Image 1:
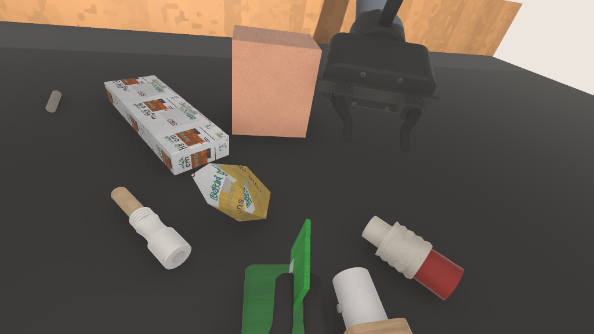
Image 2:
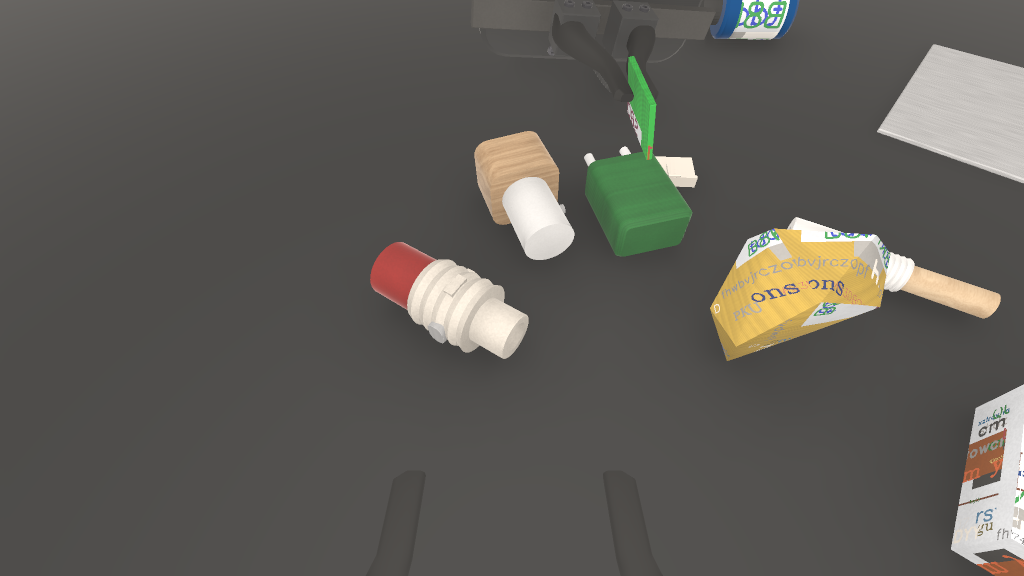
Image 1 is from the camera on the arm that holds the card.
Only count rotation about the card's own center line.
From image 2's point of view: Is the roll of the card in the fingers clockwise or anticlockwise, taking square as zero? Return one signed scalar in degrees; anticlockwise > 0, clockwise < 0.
17
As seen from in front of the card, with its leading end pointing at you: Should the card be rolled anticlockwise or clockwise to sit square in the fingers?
clockwise
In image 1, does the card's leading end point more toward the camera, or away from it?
away
